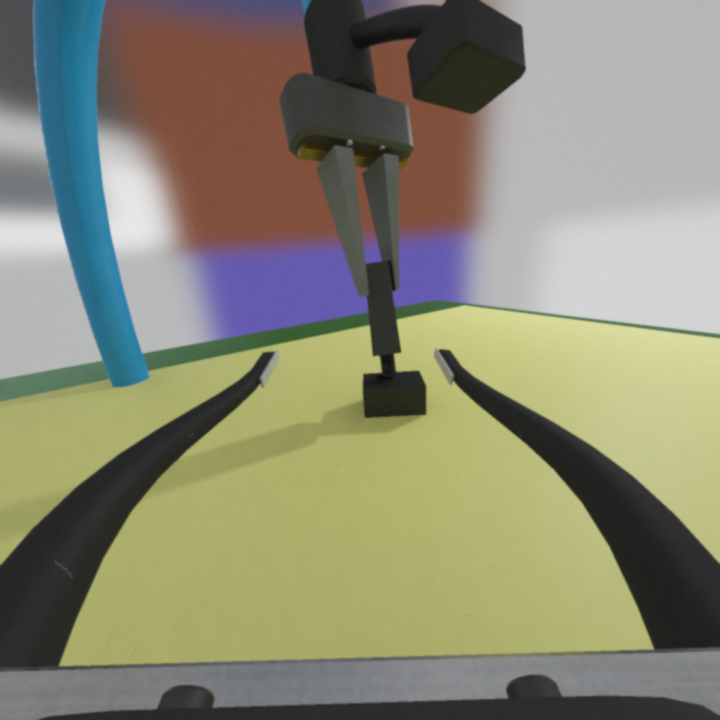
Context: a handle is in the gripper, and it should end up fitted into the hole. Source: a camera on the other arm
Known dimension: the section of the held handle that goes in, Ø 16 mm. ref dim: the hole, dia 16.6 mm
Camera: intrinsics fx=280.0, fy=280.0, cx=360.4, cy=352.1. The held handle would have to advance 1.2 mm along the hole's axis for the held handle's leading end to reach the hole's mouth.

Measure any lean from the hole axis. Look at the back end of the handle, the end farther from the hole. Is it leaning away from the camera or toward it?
Away

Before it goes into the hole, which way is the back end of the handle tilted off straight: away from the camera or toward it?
The back end is tilted 6.8° away from the camera.

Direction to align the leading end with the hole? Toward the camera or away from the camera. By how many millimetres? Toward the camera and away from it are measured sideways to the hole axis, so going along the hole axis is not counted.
Hard to tell from this view: somewhere between 14.0 mm toward and 3.0 mm toward. A closer look or another angle would help.
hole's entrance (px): (384,377)
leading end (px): (389,374)
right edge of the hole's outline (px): (392,376)
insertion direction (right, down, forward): [0.07, 0.94, 0.32]
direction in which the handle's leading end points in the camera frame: [0.14, 0.97, 0.20]
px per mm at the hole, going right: 1.0
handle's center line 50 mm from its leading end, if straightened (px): (387,326)
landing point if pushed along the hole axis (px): (389,375)
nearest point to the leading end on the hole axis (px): (384,375)
